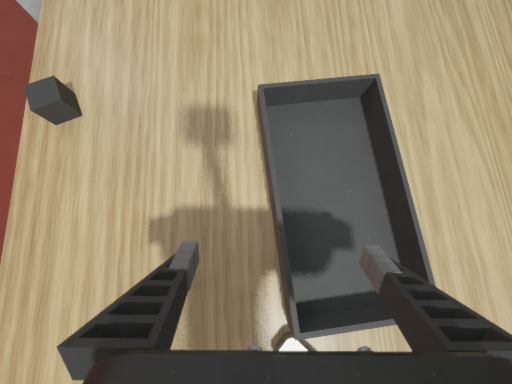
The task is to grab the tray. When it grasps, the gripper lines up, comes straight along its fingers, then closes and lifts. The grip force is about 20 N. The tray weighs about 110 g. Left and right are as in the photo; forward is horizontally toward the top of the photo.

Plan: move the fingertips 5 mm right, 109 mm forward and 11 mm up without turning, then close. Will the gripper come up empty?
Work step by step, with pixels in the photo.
Open fingertips: (211, 79) and (361, 85)
Their height above the table: 67 mm
Way in: clear.
Between the pads: nothing. They close 41 mm short of it.
Answer: Yes

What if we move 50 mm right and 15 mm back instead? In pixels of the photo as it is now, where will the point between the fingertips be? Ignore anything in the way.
(363, 277)

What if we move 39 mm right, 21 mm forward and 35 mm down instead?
(323, 222)
